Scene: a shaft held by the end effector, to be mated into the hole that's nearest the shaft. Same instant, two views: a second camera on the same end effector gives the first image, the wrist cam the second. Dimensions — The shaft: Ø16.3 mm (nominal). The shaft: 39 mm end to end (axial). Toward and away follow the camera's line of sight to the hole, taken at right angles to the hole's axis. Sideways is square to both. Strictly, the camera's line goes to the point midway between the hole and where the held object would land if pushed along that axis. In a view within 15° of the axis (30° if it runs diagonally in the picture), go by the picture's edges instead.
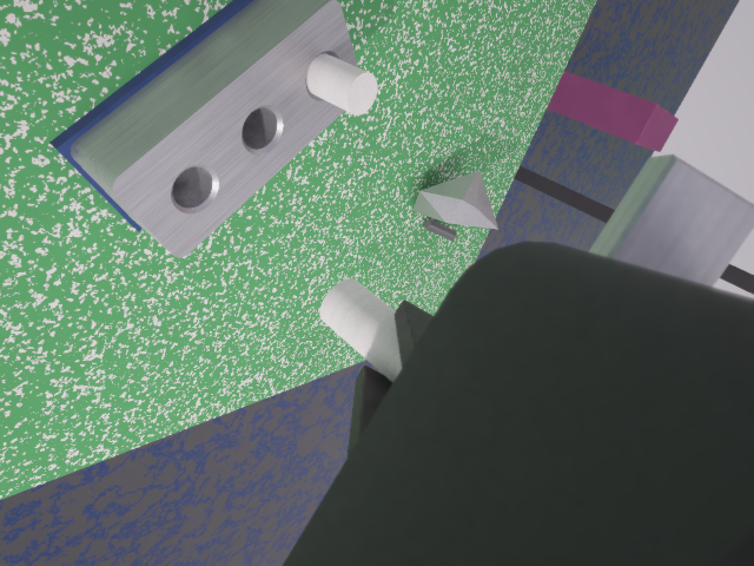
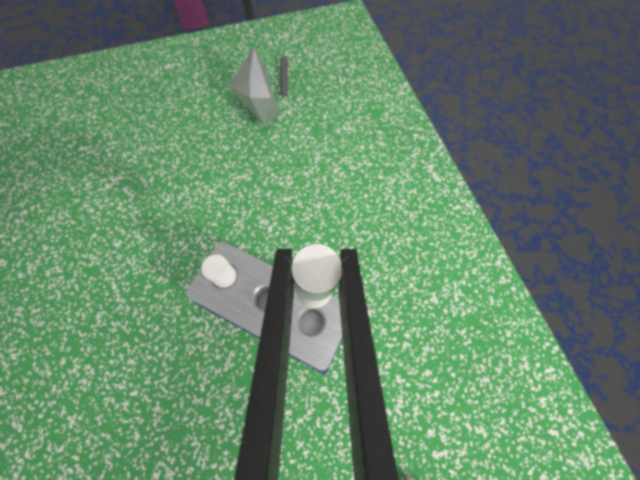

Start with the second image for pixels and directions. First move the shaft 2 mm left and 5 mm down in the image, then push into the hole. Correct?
Not yet. Swing the shaft's tail end 2 degrees left and 2 degrees up in the image, pivoting on its tip. Then make that move, and guide it straight in.

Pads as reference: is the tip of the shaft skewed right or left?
left
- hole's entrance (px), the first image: (195, 189)
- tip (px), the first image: (340, 301)
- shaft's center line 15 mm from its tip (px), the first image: (373, 328)
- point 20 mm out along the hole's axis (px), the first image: (227, 213)
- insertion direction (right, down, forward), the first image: [-0.72, -0.50, 0.48]
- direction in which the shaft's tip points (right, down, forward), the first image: [-0.68, -0.53, 0.50]
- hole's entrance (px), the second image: (311, 321)
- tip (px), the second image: (313, 289)
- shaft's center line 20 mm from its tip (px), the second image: (315, 280)
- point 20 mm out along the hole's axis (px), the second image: (311, 317)
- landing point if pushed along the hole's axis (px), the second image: (314, 313)
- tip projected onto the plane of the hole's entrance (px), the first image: (203, 197)
